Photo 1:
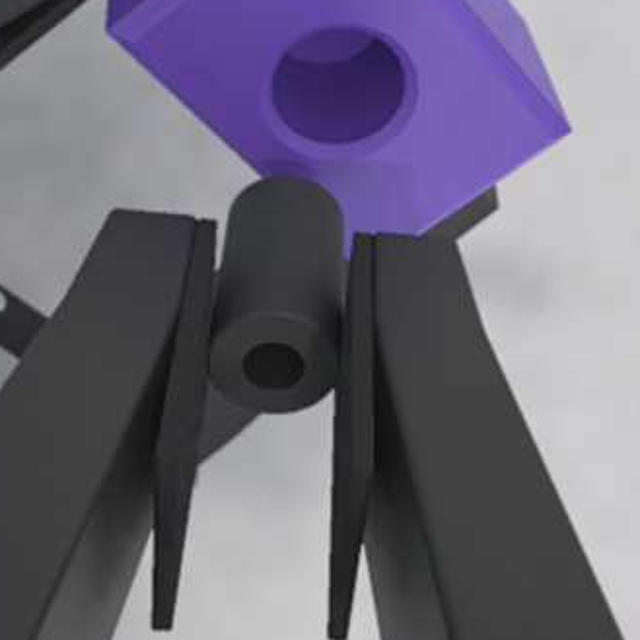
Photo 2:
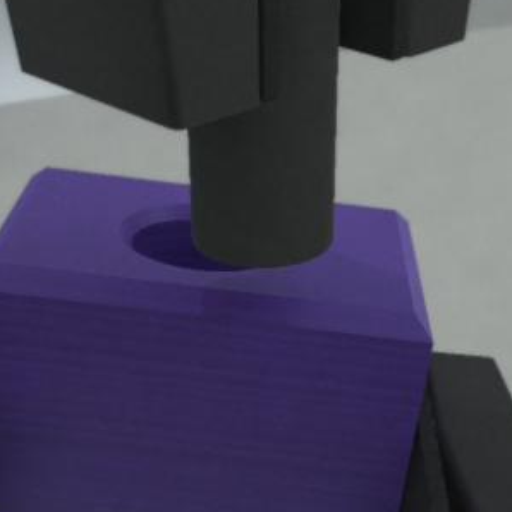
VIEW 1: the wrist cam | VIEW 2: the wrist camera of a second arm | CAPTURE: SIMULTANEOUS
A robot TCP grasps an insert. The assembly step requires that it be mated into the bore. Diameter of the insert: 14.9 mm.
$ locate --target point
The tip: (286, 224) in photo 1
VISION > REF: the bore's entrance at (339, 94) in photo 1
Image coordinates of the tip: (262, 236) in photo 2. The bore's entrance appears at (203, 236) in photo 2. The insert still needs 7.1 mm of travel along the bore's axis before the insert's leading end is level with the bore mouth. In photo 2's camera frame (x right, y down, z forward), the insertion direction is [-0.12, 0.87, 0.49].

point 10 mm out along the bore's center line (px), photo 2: (211, 156)

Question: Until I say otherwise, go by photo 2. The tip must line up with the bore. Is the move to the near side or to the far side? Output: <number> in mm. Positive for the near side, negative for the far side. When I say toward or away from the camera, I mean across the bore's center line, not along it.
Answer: -15

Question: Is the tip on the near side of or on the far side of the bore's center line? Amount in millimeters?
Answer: near side, 15 mm

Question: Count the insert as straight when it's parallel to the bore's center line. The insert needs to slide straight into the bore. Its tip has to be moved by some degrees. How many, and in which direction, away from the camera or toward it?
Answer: 3 degrees, toward the camera.

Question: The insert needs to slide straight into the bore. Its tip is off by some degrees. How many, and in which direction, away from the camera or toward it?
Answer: 3 degrees, away from the camera.
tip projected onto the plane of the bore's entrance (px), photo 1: (282, 192)

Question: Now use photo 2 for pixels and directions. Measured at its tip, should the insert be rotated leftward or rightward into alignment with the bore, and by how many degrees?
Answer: Leftward, 7°
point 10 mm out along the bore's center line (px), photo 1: (348, 137)
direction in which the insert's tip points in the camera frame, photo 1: [-0.03, -0.57, 0.82]
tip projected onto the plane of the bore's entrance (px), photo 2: (255, 296)
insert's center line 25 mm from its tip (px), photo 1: (275, 347)
